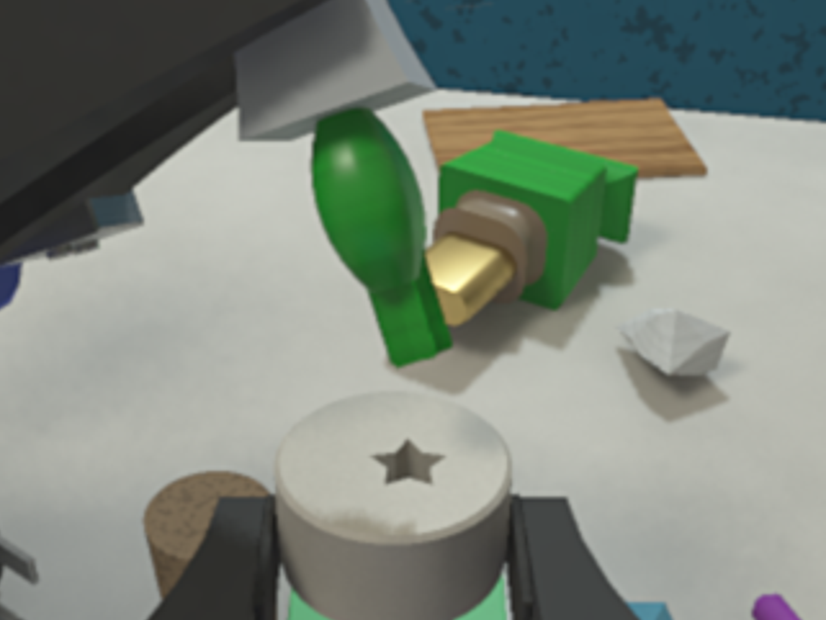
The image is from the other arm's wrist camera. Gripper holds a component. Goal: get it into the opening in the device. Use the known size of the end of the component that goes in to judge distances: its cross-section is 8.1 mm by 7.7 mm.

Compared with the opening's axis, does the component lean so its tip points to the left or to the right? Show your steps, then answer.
Tip at (420, 358)
30 mm back along its center line: (342, 110)
If it were straight, that would be at (424, 118)
The difference has a component of 86.3 px to the left
At about 9.2 px/mm, that's 86.3 / 9.2 = 9.4 mm
Its back end leans asin(9.4 / 30) = 18° that way, so its tip points to the right
=> Right
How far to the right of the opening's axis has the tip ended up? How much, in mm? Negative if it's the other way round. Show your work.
Tip at (420, 358), opening at (408, 463)
Gap along the axis ≈ 16.7 mm
Pushed straight in, it lands at (418, 467)
Its miss has a component of 10.5 px to the right
Scale that way ≈ 7.89 px/mm
Offset = 10.5 / 7.89 = 1.3 mm
=> 1.3
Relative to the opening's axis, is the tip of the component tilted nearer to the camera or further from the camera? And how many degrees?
Nearer, 27°
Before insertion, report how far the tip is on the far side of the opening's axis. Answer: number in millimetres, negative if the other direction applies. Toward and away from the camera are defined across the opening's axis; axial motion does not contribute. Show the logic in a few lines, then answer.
Tip at (420, 358), opening at (408, 463)
Gap along the axis ≈ 16.7 mm
Pushed straight in, it lands at (418, 467)
Its miss has a component of 3.7 px nearer to the camera
Scale that way ≈ 5.02 px/mm
Offset = 3.7 / 5.02 = 0.7 mm
=> -0.7
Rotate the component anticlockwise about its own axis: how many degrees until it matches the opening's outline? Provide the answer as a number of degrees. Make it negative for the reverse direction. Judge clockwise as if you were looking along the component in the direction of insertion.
6
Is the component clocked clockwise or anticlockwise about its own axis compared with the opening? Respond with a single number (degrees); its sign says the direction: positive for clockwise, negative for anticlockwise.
6
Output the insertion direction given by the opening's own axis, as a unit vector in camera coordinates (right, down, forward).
[0.00, 0.80, 0.60]
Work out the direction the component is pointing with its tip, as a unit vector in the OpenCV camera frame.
[0.30, 0.94, 0.16]
